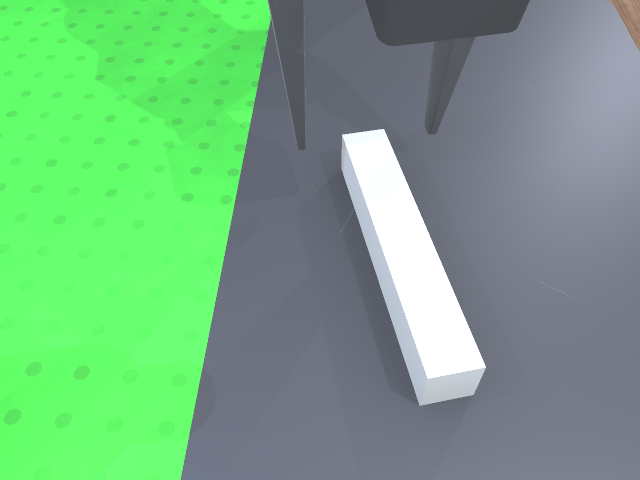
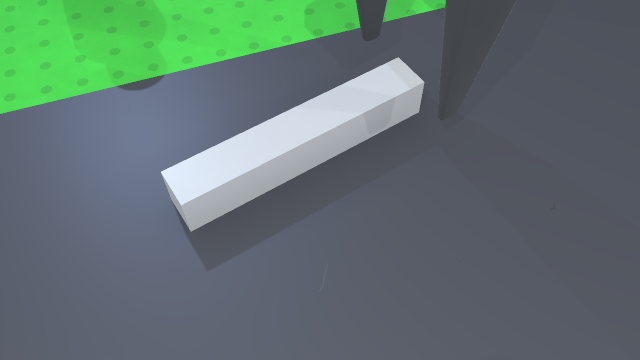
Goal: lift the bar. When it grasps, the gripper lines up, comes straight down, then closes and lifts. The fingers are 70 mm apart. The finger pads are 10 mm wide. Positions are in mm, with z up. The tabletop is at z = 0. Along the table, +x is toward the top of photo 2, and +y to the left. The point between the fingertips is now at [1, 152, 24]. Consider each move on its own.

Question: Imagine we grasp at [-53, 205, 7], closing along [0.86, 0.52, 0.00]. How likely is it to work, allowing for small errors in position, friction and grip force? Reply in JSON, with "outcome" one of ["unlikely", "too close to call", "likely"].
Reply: {"outcome": "likely"}

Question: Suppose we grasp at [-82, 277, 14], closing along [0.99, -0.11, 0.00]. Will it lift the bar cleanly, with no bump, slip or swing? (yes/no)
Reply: no

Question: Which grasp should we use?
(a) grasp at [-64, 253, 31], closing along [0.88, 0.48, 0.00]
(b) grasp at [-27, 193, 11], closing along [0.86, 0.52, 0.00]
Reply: (b)

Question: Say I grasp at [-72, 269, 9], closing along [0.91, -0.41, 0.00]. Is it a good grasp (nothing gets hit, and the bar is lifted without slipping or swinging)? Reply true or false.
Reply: false

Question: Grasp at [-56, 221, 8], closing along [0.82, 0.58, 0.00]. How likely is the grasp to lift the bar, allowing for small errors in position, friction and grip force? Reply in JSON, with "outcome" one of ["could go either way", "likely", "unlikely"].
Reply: {"outcome": "likely"}

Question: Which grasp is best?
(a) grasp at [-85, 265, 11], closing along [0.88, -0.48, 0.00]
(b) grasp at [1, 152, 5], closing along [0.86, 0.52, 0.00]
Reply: (b)

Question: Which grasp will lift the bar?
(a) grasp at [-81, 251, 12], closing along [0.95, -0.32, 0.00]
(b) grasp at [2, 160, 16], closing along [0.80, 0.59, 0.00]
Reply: (b)

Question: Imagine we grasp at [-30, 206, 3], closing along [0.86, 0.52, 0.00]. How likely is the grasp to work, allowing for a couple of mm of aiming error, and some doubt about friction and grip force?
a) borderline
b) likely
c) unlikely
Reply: b
